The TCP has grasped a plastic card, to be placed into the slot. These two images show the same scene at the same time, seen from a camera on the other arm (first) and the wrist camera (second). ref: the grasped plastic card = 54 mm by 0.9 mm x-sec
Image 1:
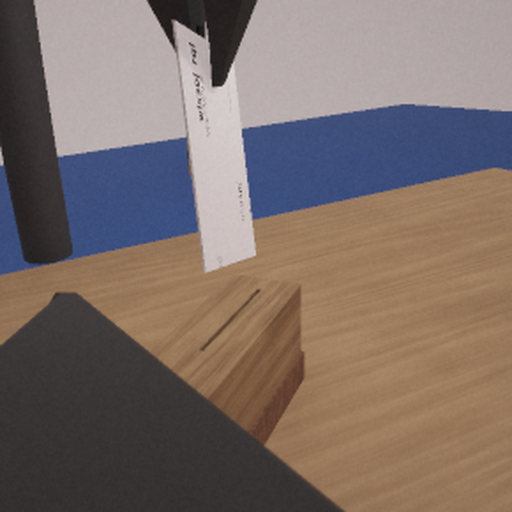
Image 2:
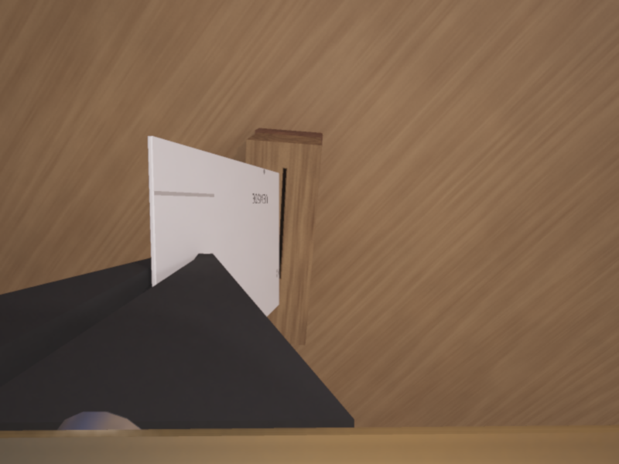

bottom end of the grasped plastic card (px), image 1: (232,263)
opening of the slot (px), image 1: (232,316)
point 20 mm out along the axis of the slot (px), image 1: (230,271)
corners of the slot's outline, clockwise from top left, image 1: (256,289), (260,290), (204,349), (200,348)
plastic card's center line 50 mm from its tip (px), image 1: (217,135)
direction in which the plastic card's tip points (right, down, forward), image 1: [0.13, 0.99, 0.07]
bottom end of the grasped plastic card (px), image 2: (278,239)
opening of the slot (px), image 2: (281,226)
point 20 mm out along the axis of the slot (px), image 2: (277,242)
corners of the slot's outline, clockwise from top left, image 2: (282,169), (286,170), (280,277), (277,277)
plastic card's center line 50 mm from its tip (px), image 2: (230,257)
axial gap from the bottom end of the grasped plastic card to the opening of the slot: 22 mm
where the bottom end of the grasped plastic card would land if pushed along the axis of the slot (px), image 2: (282,222)
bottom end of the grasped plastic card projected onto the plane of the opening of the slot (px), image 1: (235,314)
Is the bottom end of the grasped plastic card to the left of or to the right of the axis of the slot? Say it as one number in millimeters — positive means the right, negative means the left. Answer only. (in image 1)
+1
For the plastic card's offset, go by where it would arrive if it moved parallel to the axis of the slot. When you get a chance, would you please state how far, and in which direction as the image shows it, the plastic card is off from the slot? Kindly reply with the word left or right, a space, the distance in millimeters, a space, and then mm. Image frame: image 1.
right 1 mm
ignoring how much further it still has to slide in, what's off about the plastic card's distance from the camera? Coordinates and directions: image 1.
it's too far
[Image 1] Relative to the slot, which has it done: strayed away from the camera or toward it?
away
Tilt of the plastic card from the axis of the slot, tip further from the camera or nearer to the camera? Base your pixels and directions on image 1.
nearer
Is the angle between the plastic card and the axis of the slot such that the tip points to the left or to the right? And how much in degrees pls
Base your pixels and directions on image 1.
right, 4 deg
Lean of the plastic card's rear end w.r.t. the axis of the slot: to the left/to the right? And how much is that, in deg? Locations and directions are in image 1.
left, 4 deg
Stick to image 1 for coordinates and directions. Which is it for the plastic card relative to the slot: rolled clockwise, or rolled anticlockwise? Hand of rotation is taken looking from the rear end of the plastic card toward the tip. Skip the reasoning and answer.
anticlockwise
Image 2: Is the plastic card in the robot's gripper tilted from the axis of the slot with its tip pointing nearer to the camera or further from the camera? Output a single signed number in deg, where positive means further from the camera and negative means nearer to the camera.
+12
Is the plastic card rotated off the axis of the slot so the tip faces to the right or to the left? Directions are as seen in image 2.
right
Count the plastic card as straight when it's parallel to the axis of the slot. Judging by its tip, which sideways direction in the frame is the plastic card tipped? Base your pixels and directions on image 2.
Right
